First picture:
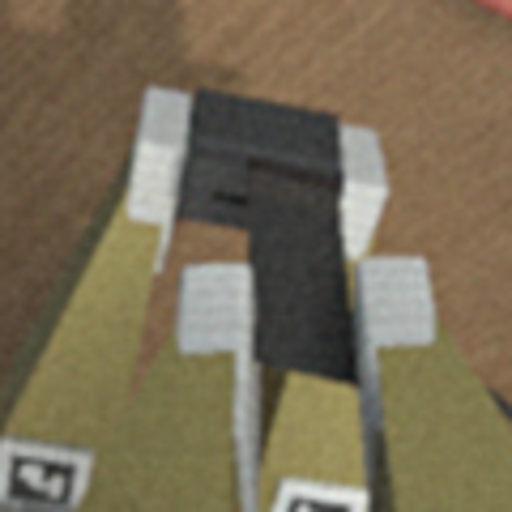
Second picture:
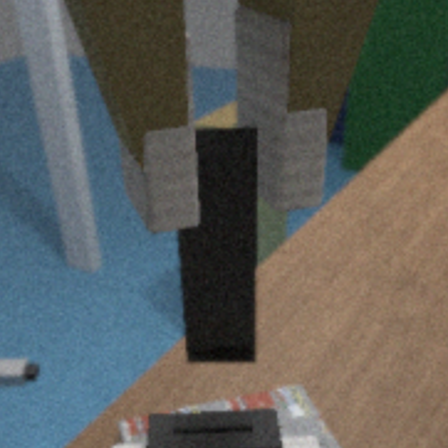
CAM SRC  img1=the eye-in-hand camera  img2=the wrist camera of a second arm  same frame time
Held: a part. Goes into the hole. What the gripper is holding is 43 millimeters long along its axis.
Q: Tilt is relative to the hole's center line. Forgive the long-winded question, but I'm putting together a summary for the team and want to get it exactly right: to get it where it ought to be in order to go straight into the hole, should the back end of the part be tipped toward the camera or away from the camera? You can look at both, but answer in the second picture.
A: Toward

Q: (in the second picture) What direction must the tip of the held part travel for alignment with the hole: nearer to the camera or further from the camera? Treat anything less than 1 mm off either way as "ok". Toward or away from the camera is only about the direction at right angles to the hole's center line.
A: Nearer

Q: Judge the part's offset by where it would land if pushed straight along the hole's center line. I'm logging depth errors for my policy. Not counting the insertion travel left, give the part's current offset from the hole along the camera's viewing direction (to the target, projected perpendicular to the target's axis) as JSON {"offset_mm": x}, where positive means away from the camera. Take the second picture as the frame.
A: {"offset_mm": 13}

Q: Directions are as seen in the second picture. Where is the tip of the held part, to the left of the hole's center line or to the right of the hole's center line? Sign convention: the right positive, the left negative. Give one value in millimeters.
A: 2

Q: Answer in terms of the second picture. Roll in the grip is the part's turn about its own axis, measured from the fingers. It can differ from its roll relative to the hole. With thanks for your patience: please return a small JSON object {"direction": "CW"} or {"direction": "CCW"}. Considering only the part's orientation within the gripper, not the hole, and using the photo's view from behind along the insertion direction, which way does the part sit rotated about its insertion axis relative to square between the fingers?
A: {"direction": "CW"}

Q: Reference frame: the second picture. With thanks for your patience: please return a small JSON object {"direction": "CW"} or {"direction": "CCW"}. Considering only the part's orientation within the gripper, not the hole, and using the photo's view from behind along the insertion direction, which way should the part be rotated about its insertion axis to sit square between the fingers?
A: {"direction": "CCW"}

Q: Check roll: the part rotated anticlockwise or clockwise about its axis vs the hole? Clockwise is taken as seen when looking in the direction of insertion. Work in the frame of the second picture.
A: Clockwise

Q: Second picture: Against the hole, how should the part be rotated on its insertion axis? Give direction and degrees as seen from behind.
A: Anticlockwise 6°

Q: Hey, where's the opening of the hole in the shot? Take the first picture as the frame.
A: (259, 205)

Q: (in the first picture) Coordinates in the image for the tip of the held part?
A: (293, 167)

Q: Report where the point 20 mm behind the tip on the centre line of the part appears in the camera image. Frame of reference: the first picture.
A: (298, 250)

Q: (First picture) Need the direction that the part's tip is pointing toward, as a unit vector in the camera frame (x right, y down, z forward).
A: [0.00, -0.57, 0.82]

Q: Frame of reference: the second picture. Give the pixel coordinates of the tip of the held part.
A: (221, 362)

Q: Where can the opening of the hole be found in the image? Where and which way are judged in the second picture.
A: (213, 429)

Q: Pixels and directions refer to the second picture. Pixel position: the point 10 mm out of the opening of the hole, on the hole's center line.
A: (211, 387)

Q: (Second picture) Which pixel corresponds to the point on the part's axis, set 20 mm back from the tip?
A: (218, 267)

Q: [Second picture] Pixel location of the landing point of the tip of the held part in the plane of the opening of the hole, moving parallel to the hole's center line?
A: (222, 388)

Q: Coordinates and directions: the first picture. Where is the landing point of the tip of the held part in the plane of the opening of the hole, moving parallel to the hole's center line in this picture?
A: (293, 142)

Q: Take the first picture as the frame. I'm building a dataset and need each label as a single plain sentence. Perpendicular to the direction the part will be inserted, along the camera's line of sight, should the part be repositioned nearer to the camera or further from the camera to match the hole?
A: It should be repositioned further from the camera.

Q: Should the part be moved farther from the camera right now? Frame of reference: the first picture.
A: Yes
